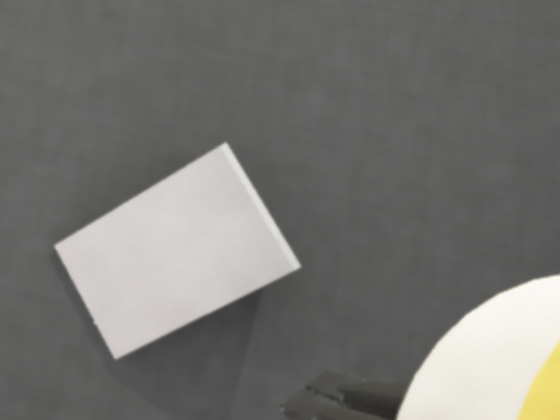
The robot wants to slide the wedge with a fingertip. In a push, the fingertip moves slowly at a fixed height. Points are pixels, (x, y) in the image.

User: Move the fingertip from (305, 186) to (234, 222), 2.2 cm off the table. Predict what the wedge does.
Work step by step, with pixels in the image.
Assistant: In the image, it goes mostly left.
The center of mass is at (187, 244). Projected to the push's height, it's at (192, 241).
The push's line passes through the center of mass.
Pushing left, through the center of mass, slides it with almost no turn.
Answer: It slides along with almost no turn.
